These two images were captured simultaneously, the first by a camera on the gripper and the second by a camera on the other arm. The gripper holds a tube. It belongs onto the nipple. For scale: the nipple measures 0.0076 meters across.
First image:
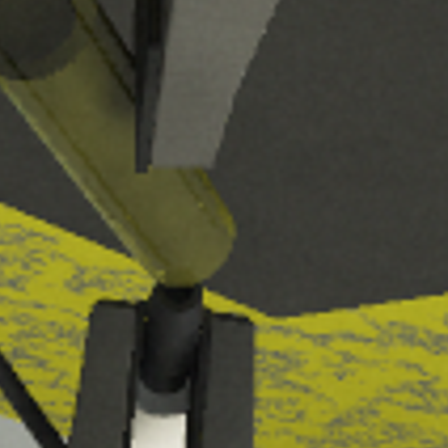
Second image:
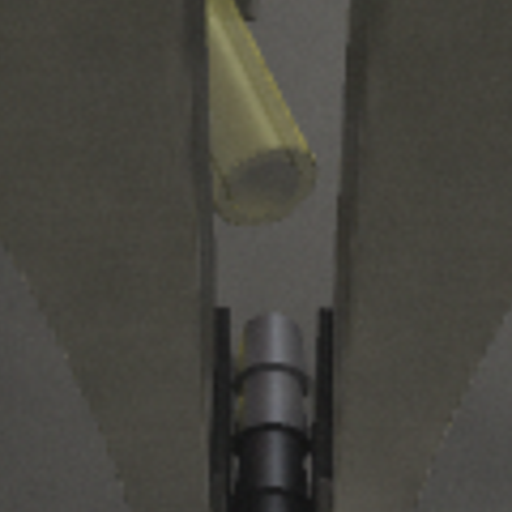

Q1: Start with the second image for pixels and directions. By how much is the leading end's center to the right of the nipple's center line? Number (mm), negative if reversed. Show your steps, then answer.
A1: Leading end at [266, 188], nipple at [271, 333]
Gap along the axis ≈ 19.4 mm
Pushed straight on, it lands at [265, 323]
Its miss has a component of 5.7 px to the left
Scale that way ≈ 9.88 px/mm
Offset = 5.7 / 9.88 = 0.6 mm
Answer: -0.6

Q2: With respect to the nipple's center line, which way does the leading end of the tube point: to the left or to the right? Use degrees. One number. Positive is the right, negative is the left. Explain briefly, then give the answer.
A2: Leading end at [266, 188]
10 mm back along its center line: [236, 125]
If it were straight, that would be at [266, 125]
The difference has a component of 30.0 px to the left
At about 9.0 px/mm, that's 30.0 / 9.0 = 3.3 mm
Its tail end leans asin(3.3 / 10) = 19° that way, so its leading end points to the right
Answer: 19

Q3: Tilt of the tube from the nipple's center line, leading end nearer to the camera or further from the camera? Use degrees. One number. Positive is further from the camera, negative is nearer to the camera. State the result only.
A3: 2
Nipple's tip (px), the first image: [178, 289]
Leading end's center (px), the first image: [184, 237]
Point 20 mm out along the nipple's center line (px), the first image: [190, 224]
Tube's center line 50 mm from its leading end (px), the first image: [38, 29]
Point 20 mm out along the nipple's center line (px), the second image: [271, 194]
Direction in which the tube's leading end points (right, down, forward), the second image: [0.34, 0.77, -0.53]
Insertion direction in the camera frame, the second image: [0.01, 0.80, -0.60]
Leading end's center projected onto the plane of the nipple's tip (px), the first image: [173, 299]
